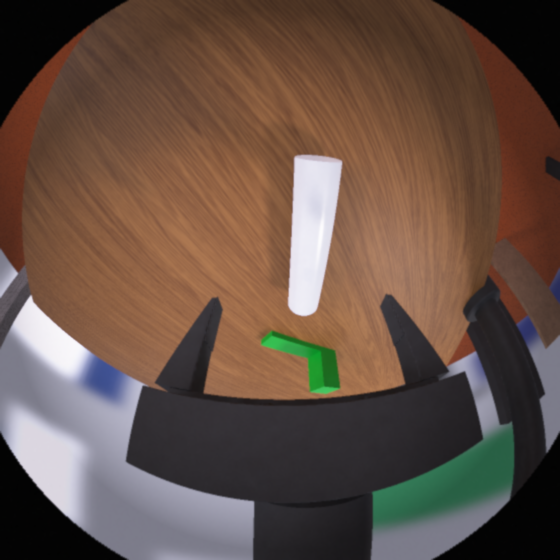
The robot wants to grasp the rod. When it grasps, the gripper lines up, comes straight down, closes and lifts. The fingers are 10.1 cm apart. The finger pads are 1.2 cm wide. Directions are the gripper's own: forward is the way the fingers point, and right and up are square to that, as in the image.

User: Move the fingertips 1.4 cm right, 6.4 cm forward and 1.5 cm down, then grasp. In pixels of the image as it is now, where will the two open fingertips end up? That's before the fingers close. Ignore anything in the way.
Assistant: (256, 258) and (366, 257)

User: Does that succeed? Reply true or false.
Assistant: true

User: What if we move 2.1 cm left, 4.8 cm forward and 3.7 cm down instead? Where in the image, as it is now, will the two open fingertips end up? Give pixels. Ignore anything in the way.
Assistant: (220, 289) and (330, 288)

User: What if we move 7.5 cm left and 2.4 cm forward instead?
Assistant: (145, 278) and (265, 276)
